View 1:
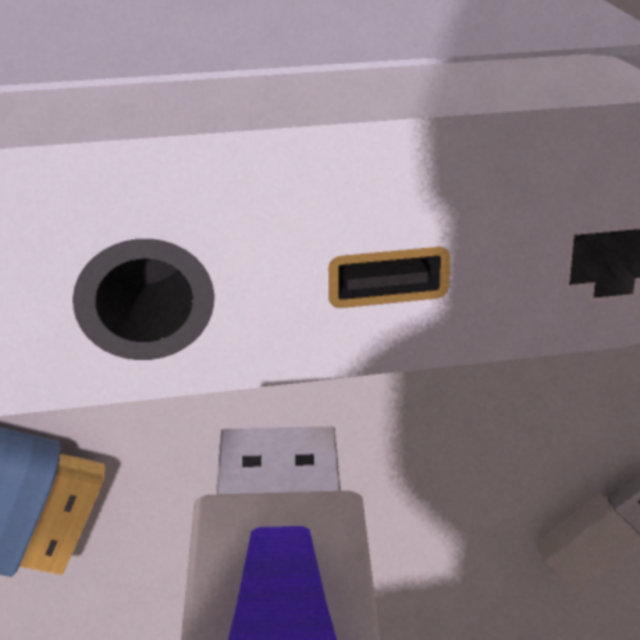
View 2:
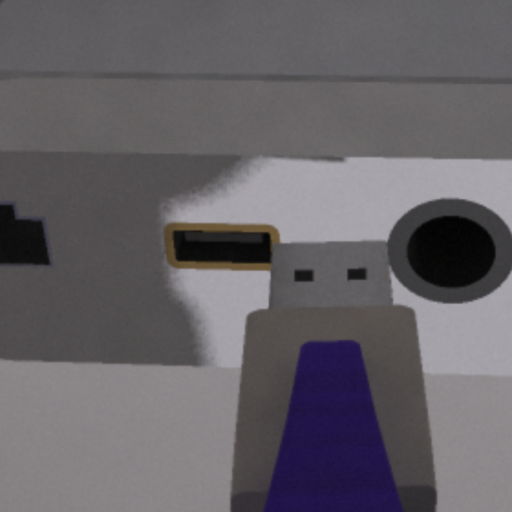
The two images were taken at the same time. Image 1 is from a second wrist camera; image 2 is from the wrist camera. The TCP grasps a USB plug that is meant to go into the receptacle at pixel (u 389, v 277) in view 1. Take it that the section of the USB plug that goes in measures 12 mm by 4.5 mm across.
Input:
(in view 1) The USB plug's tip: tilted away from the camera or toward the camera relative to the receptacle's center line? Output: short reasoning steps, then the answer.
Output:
Tip at (278, 443)
10 mm back along its center line: (278, 507)
If it were straight, that would be at (290, 507)
The difference has a component of 2.7 px toward the camera
At about 7.99 px/mm, that's 2.7 / 7.99 = 0.3 mm
Its tail end leans asin(0.3 / 10) = 2° that way, so its tip points away from the camera
=> Away
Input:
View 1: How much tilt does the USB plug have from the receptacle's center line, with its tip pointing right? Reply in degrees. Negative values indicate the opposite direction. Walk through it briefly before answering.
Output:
Tip at (278, 443)
10 mm back along its center line: (278, 507)
If it were straight, that would be at (290, 507)
The difference has a component of 11.3 px left
At about 10.34 px/mm, that's 11.3 / 10.34 = 1.1 mm
Its tail end leans asin(1.1 / 10) = 6° that way, so its tip points right
=> 6
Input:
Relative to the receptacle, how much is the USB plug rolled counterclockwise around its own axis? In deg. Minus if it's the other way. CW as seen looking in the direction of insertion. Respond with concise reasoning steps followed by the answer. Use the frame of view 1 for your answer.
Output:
Across its tip, its midline runs from (221, 444) to (334, 441)
Matched to the receptacle, that would run from (221, 446) to (334, 440)
So it's rolled about 1° clockwise
=> -1
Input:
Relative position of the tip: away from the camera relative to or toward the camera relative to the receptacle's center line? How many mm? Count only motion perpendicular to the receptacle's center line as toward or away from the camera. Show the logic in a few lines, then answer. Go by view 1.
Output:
View 1: tip at (278, 443), receptacle at (389, 277)
View 2: tip at (330, 257), receptacle at (222, 246)
Let g be the gap along the axis, d the offset away from view 1's camera, and s the offset to the right in view 1
s ≈ -17.4 mm
In view 1 it looks 11.0 mm out along the axis: 0.52 g + 0.85 d + 0.12 s = 11.0
In view 2 it looks -2.1 mm out along the axis: 0.62 g - 0.65 d + 0.43 s = -2.1
Solving: g = 15.1 mm, d = 6.1 mm
=> Away, 6.1 mm
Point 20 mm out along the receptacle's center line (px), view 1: (433, 372)
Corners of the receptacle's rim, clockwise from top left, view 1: (337, 264), (441, 254), (439, 290), (338, 300)
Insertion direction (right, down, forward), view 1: [-0.17, -0.43, 0.89]
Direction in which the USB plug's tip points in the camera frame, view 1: [-0.06, -0.43, 0.90]
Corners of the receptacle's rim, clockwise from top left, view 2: (172, 229), (270, 232), (272, 263), (175, 261)
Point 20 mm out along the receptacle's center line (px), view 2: (185, 361)
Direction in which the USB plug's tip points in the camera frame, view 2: [-0.06, -0.43, 0.90]
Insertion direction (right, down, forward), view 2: [0.06, -0.42, 0.90]
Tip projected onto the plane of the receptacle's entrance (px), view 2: (343, 179)
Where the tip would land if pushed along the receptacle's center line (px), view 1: (262, 365)
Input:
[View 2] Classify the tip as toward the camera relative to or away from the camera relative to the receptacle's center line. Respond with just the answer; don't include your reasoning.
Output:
Toward
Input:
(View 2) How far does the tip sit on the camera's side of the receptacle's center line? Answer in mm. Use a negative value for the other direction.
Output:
13.8
